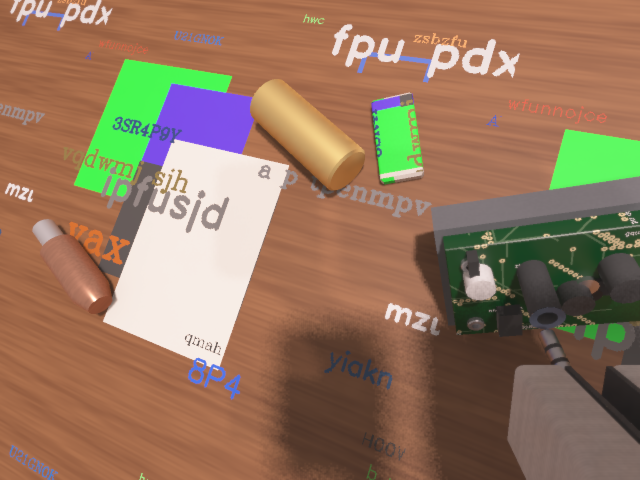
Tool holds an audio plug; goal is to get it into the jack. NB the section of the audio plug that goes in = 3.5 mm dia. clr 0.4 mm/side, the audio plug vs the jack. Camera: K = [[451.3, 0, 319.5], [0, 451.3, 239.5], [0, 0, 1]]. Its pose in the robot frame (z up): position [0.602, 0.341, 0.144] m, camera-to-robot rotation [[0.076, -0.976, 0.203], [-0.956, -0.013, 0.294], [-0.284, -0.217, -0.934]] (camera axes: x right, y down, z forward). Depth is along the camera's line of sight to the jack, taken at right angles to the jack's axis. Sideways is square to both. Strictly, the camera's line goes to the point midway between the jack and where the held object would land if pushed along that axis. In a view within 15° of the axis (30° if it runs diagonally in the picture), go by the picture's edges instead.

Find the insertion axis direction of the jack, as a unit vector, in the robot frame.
[0.80, 0.12, -0.58]
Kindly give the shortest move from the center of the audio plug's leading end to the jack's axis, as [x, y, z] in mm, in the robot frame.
[1.6, -0.5, 2.1]
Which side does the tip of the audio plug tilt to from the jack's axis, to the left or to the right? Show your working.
Tip at [545, 332]
10 mm back along its center line: [564, 371]
If it were straight, that would be at [558, 372]
The difference has a component of 5.6 px to the right
At about 5.34 px/mm, that's 5.6 / 5.34 = 1.0 mm
Its tail end leans asin(1.0 / 10) = 6° that way, so its tip points to the left
=> Left
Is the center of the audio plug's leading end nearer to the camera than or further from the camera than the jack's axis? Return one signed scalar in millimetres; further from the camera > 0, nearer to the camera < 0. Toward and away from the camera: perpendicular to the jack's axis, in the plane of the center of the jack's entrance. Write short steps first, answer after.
Tip at [545, 332], jack at [547, 318]
Gap along the axis ≈ 1.8 mm
Pushed straight in, it lands at [543, 325]
Its miss has a component of 6.6 px further from the camera
Scale that way ≈ 2.8 px/mm
Offset = 6.6 / 2.8 = 2.4 mm
=> 2.4
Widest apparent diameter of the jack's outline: 21 px
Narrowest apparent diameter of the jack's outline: 12 px
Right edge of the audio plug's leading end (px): [551, 330]
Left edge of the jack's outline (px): [537, 320]
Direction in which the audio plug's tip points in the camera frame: [0.00, -0.65, 0.76]
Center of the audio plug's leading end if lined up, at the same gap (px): [549, 324]
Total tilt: 6 deg
